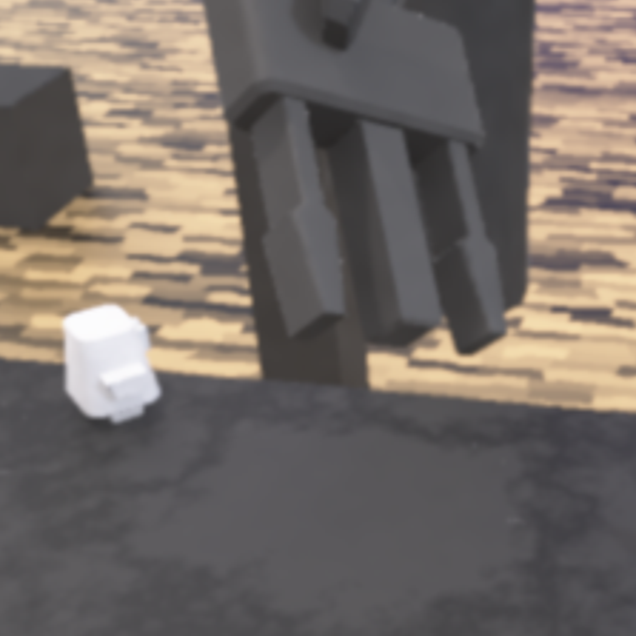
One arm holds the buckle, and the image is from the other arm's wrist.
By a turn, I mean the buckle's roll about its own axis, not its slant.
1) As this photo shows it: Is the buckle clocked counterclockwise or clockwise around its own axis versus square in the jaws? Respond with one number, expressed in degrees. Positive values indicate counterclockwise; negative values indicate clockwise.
-32
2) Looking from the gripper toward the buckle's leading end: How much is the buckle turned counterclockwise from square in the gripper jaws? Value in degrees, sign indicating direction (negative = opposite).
32
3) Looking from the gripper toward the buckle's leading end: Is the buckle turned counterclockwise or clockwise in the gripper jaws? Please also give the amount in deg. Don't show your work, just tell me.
counterclockwise, 32°
